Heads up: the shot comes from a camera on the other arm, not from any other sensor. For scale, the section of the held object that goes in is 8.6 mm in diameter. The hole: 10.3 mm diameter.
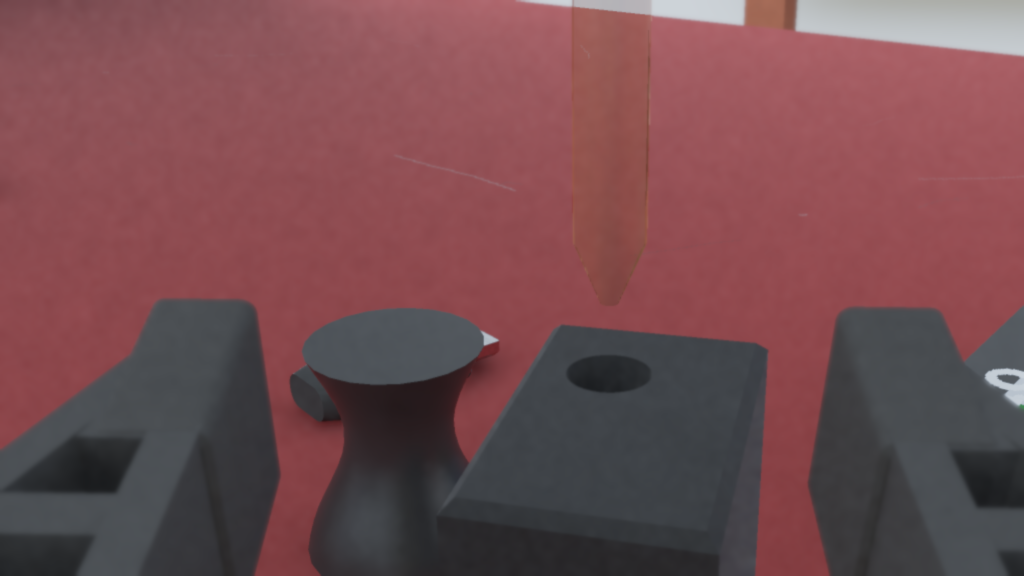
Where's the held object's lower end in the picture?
[609, 302]
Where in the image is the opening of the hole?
[609, 373]
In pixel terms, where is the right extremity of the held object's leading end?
[618, 302]
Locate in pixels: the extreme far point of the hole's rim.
[609, 354]
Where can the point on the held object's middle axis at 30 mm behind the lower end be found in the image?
[611, 48]
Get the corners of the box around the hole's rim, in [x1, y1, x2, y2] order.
[566, 354, 652, 392]
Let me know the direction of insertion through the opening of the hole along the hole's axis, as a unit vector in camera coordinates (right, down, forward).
[0.02, 0.93, 0.38]
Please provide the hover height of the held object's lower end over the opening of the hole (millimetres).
8.8 mm
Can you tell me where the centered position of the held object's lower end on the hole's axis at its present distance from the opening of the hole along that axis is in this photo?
[609, 305]
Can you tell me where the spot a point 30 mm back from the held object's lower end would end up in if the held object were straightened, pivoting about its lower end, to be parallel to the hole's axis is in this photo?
[610, 48]
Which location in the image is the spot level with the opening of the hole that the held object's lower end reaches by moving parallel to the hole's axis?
[609, 370]
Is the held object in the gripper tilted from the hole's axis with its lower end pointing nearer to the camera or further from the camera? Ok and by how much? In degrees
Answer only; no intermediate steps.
nearer, 0.2°
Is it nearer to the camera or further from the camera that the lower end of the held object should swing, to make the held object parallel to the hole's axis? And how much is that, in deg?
further, 0.2°
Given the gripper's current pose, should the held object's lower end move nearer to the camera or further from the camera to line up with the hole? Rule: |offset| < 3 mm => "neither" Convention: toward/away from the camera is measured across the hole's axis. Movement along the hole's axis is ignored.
neither
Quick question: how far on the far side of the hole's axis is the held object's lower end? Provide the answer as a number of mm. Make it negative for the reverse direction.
0.8
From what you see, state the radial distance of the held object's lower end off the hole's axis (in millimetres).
0.8 mm
